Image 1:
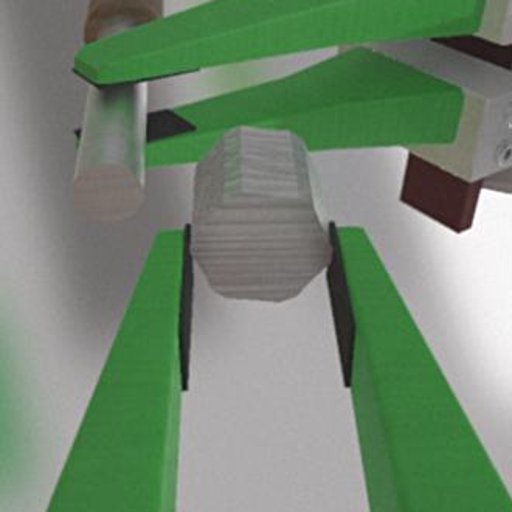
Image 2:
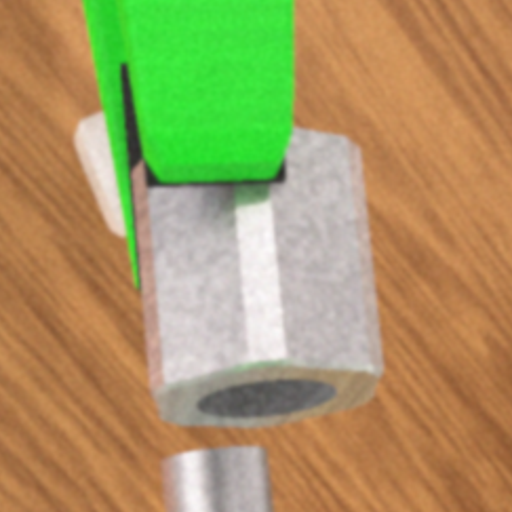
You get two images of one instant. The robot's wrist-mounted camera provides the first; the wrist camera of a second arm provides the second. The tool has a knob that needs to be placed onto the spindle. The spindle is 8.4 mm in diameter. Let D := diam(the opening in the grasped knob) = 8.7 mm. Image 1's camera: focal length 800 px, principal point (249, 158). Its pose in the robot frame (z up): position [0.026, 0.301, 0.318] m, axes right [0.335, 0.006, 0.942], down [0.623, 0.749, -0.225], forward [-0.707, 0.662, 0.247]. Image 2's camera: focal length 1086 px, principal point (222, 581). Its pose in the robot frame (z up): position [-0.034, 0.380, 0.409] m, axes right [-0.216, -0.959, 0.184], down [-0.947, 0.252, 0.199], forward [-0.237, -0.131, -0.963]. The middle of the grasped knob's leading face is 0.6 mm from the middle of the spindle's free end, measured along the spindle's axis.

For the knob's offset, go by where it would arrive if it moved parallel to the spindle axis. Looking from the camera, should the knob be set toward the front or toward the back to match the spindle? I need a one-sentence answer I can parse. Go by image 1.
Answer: It should be set toward the back.
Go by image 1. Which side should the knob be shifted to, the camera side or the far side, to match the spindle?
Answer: The far side, 2 mm.
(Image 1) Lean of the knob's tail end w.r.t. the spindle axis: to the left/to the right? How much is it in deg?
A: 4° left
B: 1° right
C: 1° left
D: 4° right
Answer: A
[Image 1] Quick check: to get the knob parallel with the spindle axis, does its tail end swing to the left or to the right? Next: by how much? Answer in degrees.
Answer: right, 4°
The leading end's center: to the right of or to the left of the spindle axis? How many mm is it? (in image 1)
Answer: right, 18 mm
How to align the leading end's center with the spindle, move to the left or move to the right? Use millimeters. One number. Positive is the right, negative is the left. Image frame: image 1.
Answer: -18
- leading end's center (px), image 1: (256, 177)
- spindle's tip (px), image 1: (108, 193)
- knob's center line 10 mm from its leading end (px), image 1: (260, 227)
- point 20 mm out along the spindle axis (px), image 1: (96, 311)
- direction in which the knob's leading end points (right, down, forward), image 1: [-0.03, -0.52, 0.85]
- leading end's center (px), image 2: (266, 399)
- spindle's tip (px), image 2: (213, 456)
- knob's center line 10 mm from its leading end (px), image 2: (251, 243)
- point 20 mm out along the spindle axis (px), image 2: (184, 203)
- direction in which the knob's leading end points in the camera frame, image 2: [0.09, 0.99, -0.09]
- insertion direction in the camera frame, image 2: [0.11, 0.99, -0.03]
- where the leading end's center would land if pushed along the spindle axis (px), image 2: (268, 410)
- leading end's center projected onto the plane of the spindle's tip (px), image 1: (256, 174)
